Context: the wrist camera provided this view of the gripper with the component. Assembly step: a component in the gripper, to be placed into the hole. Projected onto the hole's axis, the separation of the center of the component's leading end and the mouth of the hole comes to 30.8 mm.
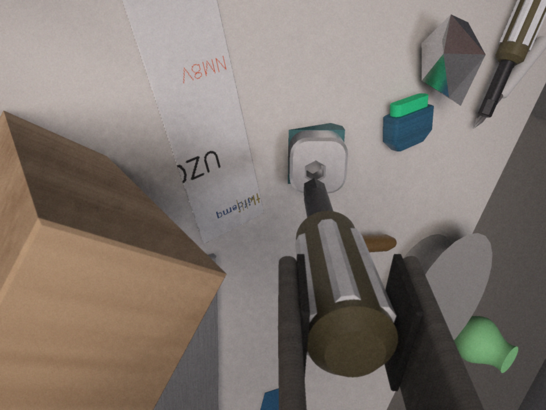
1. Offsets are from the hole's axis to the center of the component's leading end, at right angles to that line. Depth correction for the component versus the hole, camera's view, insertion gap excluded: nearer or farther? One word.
farther
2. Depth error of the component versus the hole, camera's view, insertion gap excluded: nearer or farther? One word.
nearer
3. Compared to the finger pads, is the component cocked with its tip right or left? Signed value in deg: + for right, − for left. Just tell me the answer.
0
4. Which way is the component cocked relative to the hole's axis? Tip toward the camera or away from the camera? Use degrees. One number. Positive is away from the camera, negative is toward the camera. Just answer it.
0
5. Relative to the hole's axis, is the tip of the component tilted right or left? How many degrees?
0°
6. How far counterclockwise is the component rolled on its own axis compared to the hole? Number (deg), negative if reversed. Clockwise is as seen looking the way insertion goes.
0
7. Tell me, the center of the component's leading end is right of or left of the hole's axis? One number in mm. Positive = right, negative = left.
-2.3
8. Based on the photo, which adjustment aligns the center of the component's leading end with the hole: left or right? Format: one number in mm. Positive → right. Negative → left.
2.3
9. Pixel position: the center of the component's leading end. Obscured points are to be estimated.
(313, 188)
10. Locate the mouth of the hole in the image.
(315, 171)
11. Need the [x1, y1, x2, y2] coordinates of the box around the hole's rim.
[306, 162, 324, 180]
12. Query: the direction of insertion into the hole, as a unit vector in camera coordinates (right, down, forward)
[0.00, -0.41, 0.91]
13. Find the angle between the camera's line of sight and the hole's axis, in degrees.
20°
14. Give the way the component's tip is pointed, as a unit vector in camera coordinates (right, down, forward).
[0.00, -0.41, 0.91]
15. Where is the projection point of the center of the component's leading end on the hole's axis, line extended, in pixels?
(323, 198)
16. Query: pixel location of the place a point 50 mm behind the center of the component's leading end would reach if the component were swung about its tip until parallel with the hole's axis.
(331, 260)
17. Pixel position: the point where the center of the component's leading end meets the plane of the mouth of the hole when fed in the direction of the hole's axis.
(307, 162)
